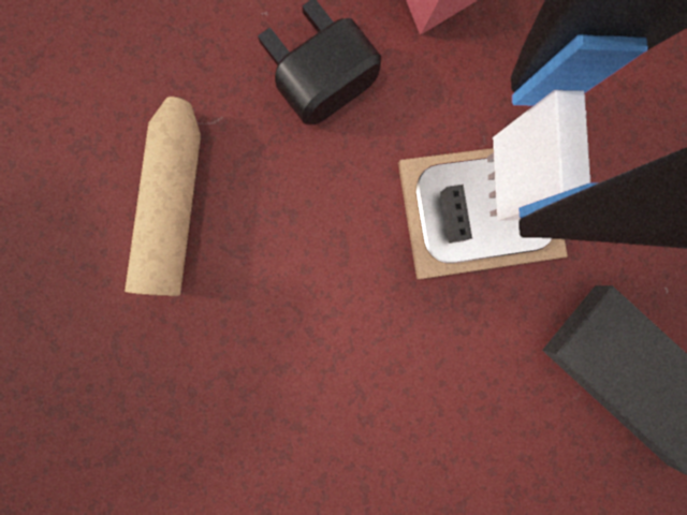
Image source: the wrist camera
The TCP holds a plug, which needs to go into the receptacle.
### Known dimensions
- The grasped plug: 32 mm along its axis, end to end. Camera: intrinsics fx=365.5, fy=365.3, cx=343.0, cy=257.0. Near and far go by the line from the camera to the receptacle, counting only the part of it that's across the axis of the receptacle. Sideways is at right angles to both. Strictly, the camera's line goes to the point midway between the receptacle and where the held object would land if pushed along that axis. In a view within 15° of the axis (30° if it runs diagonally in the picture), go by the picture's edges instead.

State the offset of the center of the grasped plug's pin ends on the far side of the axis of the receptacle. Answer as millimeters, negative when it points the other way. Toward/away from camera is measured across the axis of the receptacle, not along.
-7

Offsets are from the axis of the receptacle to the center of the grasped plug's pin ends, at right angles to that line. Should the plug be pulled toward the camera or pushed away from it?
pushed

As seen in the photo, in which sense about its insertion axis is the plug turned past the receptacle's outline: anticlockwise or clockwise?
clockwise

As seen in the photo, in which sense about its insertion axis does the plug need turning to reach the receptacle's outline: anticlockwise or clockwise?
anticlockwise

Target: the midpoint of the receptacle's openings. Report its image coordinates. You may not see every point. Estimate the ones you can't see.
(460, 212)

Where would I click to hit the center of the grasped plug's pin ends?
(491, 186)

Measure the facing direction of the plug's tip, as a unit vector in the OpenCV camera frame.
[-0.09, 0.06, 0.99]

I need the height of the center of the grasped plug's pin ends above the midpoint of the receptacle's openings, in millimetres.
41 mm

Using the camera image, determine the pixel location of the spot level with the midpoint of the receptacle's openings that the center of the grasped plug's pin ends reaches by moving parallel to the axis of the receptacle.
(442, 215)
